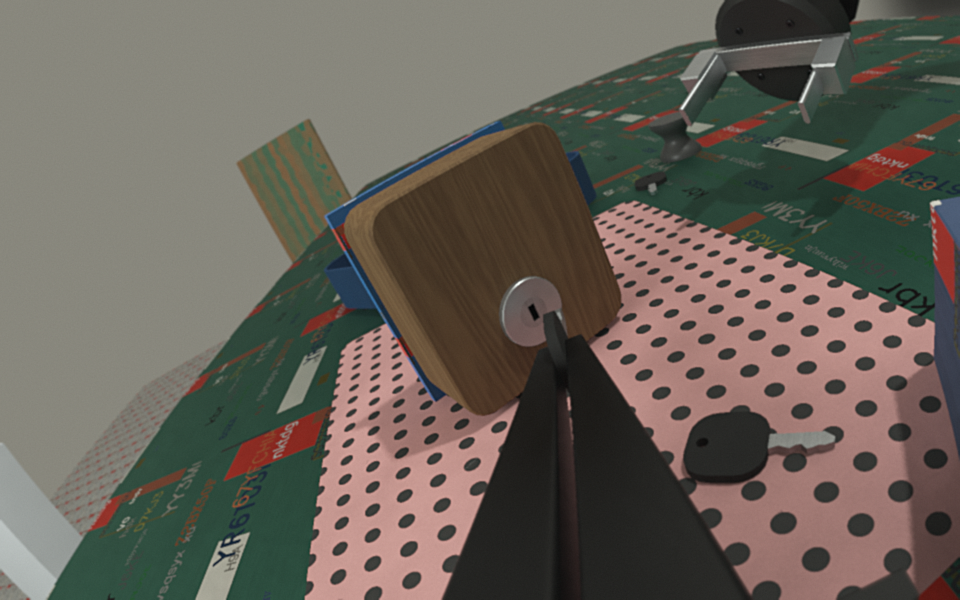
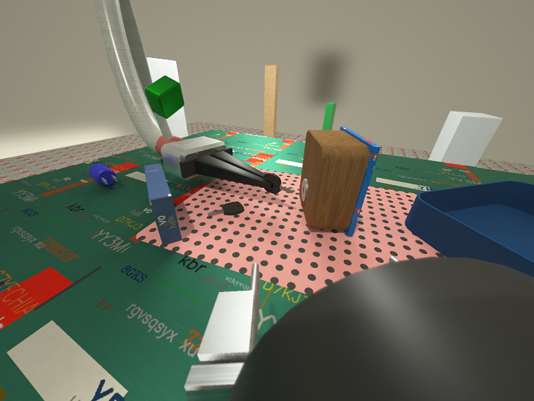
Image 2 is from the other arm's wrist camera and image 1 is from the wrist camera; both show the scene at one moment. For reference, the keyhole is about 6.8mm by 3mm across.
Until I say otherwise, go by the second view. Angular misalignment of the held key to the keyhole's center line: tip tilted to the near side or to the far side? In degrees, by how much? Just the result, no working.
Near side, 30°
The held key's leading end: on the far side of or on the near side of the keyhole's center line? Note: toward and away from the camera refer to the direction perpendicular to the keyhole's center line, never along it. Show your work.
The second view: tip at (294, 191), keyhole at (303, 190)
The first view: tip at (558, 311), keyhole at (533, 312)
Let g be the gap along the axis, d the offset away from the second view's camera, and s the offset downward in the second view
s ≈ 1.9 mm
In the second view it looks 10.9 mm out along the axis: 0.98 g + 0.18 d = 10.9
In the first view it looks -3.2 mm across the axis (down is positive): 0.97 d + 0.25 s = -3.2
Solving: g = 11.8 mm, d = -3.8 mm
=> Near side
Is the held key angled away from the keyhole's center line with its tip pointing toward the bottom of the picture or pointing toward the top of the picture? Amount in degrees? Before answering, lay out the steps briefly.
Tip at (294, 191)
30 mm back along its center line: (273, 184)
If it were straight, that would be at (269, 190)
The difference has a component of 7.0 px toward the top of the picture
At about 0.81 px/mm, that's 7.0 / 0.81 = 8.6 mm
Its tail end leans asin(8.6 / 30) = 17° that way, so its tip points toward the bottom of the picture
=> Down, 17°
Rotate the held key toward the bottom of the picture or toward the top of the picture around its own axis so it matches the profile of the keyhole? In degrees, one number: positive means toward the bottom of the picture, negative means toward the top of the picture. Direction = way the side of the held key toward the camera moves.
0
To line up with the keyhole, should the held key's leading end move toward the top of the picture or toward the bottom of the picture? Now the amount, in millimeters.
Up, 1.9 mm
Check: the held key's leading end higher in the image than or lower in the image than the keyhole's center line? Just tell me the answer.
Lower
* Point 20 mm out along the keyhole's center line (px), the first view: (563, 321)
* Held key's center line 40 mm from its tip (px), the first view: (564, 365)
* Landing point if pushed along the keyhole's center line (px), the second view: (303, 191)
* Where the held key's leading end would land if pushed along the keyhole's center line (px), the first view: (541, 306)
